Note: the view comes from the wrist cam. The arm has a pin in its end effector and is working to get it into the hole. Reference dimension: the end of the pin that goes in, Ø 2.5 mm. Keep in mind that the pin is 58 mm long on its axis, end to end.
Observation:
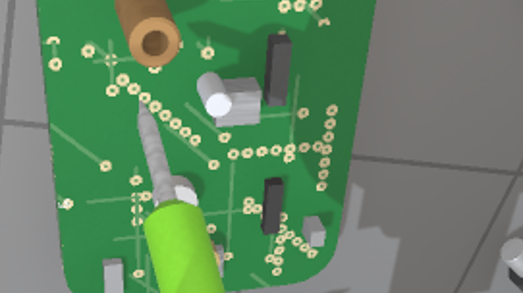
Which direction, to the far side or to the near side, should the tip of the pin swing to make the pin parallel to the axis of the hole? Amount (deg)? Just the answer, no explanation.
Far side, 23.7 deg

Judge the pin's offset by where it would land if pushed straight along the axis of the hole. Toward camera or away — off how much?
5.2 mm away from the camera.

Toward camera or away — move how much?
5.2 mm toward the camera.

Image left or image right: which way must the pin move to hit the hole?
Image right
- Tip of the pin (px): (140, 100)
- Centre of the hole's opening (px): (155, 44)
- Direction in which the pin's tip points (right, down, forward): [-0.25, -0.92, 0.30]
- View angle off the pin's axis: 54.4 deg
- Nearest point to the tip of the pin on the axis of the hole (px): (159, 54)
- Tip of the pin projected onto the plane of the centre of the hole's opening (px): (136, 90)
